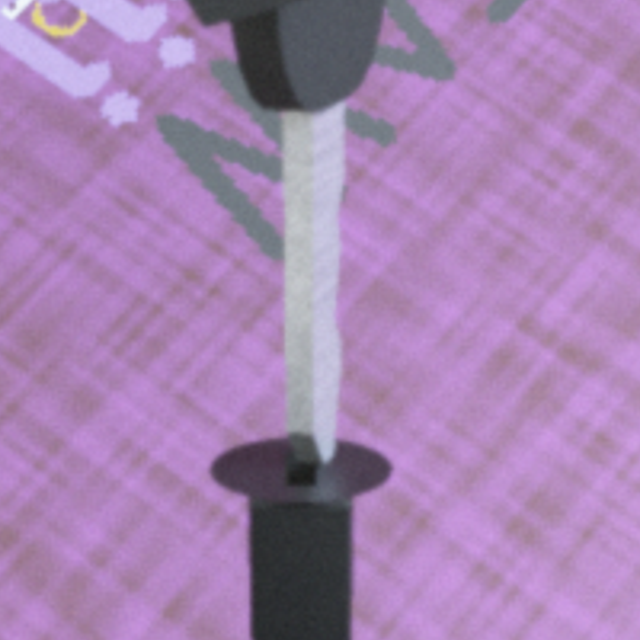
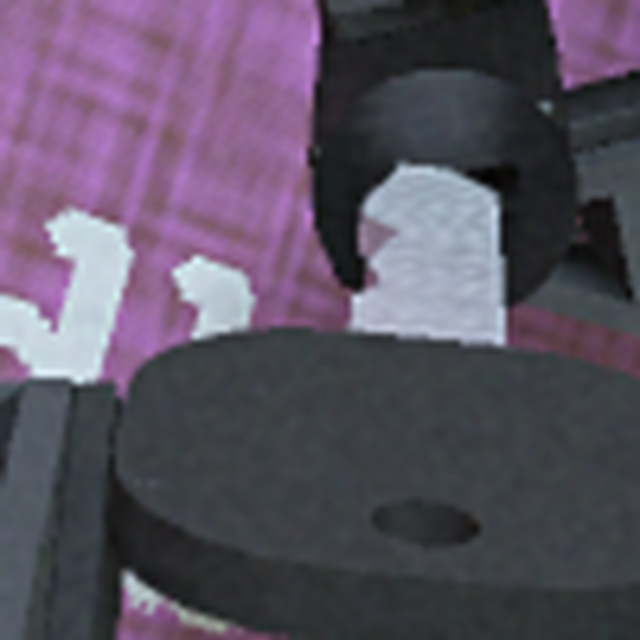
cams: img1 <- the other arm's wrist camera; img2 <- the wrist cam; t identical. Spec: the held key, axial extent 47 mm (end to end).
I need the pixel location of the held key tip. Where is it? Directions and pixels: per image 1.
x=315, y=457
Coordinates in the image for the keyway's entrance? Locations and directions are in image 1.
x=301, y=468
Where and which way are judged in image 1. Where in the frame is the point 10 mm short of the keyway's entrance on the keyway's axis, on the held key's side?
x=300, y=328
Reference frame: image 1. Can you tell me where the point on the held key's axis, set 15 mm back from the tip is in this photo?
x=315, y=243
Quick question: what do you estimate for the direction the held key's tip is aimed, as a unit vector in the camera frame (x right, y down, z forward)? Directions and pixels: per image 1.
[0.00, 0.87, 0.50]
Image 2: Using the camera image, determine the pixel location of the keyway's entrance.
x=445, y=198
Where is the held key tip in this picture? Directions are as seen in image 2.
x=421, y=186
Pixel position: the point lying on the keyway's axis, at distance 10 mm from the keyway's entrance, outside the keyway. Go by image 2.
x=446, y=269
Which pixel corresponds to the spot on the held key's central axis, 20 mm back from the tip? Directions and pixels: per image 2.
x=421, y=336
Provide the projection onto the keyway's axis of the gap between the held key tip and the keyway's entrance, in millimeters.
0.5
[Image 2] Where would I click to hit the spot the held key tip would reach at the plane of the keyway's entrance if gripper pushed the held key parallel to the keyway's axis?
x=421, y=182
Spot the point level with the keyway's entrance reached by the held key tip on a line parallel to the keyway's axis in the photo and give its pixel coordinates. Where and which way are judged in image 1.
x=315, y=463
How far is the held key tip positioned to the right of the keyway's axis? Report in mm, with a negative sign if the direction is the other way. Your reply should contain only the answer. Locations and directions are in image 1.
1.0
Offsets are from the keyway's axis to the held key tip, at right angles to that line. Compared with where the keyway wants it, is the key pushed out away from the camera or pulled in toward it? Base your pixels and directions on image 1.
Pushed out
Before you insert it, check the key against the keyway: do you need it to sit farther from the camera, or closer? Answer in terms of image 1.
Closer
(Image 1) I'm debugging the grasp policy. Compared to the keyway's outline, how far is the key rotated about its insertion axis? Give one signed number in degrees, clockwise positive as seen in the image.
17.9°
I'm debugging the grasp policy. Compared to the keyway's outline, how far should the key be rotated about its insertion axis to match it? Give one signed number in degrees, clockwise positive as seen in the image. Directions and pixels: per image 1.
-17.9°
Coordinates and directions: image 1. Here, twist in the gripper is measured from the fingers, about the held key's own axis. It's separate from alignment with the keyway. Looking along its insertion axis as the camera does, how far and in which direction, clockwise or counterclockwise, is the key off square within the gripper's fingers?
It's 7.4° clockwise off square in the fingers.
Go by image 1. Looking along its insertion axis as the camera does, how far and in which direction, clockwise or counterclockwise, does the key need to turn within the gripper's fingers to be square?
It needs to turn 7.4° counterclockwise in the fingers.
